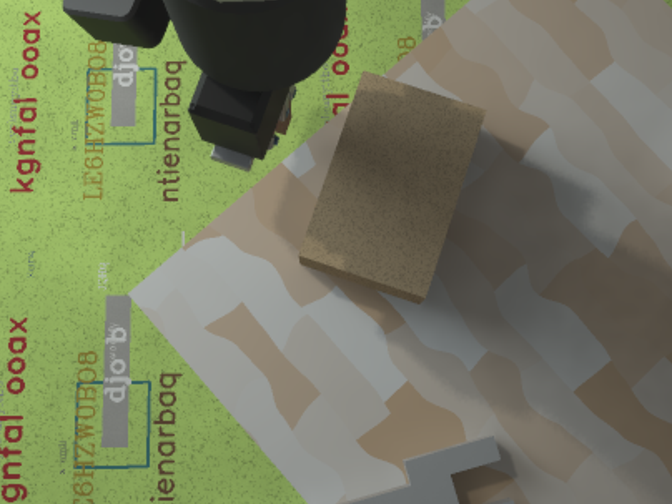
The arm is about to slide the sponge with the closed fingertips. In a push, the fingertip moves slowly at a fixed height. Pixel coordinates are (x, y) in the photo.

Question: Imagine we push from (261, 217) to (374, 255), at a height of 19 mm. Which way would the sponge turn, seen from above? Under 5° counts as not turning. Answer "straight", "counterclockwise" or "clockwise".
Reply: counterclockwise

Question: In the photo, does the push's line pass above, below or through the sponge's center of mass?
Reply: Below it

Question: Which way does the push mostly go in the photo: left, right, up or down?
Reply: right
